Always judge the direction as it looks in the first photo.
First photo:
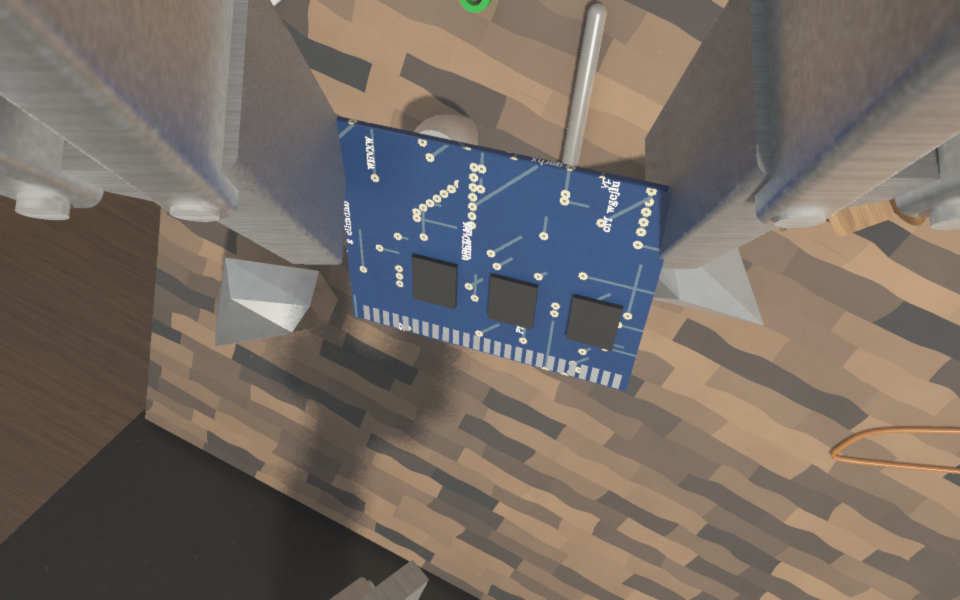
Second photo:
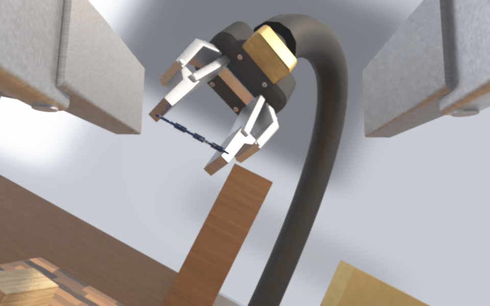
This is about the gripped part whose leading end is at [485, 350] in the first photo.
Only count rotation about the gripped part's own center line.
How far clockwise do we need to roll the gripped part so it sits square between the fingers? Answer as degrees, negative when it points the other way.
-17
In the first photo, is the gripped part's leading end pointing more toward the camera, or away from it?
away
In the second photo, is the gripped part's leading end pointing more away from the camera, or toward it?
toward
